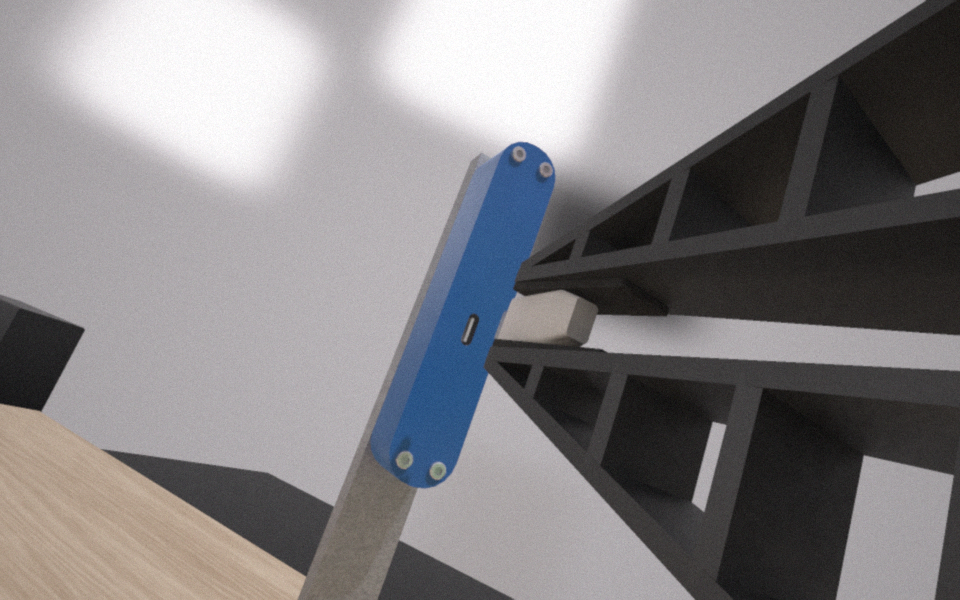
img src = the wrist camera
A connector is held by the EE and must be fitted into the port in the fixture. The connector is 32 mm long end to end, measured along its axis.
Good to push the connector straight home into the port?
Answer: Yes. It's lined up and straight, so slide it straight in.
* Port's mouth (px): (470, 329)
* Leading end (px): (503, 326)
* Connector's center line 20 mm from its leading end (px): (547, 323)
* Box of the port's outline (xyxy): [461, 313, 479, 345]
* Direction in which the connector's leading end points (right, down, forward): [-0.42, 0.08, 0.91]
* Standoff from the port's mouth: 19.8 mm
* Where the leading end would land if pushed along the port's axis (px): (470, 329)
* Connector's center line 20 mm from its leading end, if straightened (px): (547, 323)
